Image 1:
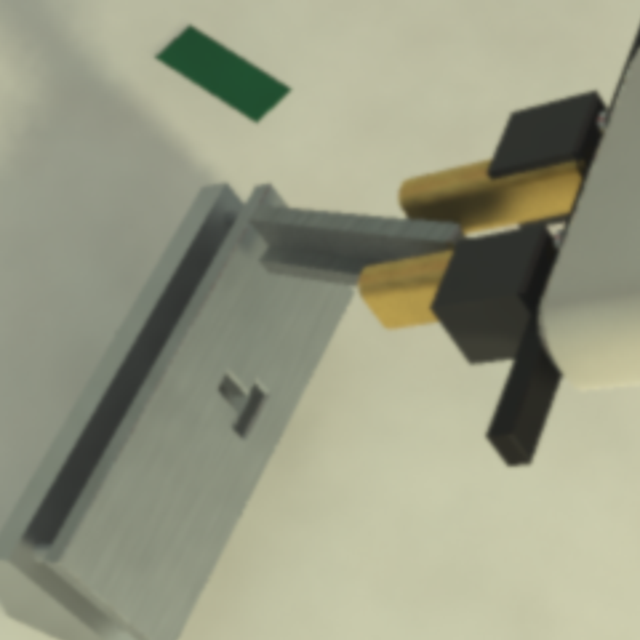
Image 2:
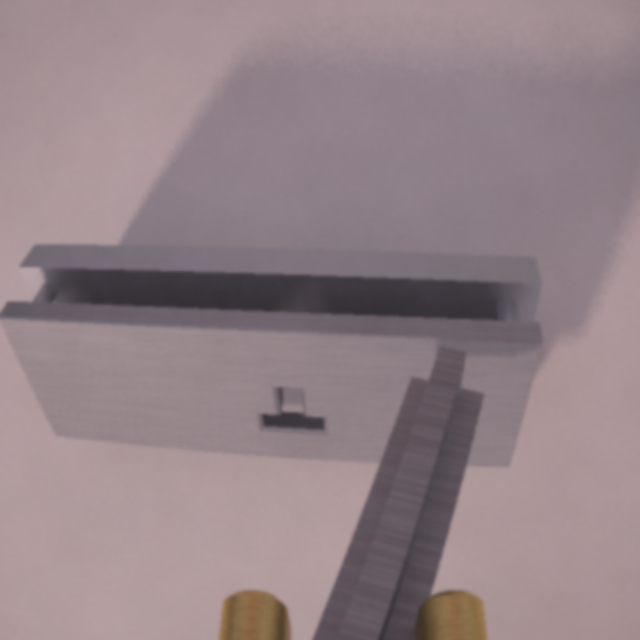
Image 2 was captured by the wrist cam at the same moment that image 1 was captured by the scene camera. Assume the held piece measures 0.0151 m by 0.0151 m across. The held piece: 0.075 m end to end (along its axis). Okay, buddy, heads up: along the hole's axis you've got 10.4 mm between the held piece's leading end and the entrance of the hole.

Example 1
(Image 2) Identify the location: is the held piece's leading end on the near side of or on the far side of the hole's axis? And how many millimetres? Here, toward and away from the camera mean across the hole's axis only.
28.5 mm to the near side

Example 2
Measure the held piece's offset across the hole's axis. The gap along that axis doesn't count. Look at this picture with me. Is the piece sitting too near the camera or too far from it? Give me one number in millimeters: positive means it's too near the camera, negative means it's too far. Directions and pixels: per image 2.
+28.5 mm

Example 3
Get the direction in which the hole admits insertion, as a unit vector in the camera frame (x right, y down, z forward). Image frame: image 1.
[-0.70, -0.04, 0.72]

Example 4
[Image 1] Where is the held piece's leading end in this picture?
(267, 232)

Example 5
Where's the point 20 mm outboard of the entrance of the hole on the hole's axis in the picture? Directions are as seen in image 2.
(278, 479)

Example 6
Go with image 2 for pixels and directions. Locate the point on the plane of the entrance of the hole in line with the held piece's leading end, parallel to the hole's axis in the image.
(448, 336)

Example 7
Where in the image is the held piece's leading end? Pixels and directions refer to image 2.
(450, 372)

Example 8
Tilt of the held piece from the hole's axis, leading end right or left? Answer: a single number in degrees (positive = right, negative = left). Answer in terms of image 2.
13.9

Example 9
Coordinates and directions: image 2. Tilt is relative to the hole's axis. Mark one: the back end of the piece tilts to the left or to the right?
left

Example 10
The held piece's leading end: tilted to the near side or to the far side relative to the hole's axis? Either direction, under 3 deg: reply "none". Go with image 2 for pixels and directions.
none

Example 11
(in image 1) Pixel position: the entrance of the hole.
(240, 398)

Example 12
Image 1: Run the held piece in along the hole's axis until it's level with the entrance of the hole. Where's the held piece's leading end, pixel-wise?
(239, 236)

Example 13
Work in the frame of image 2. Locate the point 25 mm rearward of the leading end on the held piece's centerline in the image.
(419, 473)

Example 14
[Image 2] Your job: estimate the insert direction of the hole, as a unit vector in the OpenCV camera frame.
[0.07, -0.65, 0.76]

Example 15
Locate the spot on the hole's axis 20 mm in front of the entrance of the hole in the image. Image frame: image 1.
(294, 396)

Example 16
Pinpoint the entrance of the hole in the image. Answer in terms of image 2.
(290, 411)

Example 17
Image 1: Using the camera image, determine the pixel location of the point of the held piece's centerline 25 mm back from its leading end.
(327, 239)
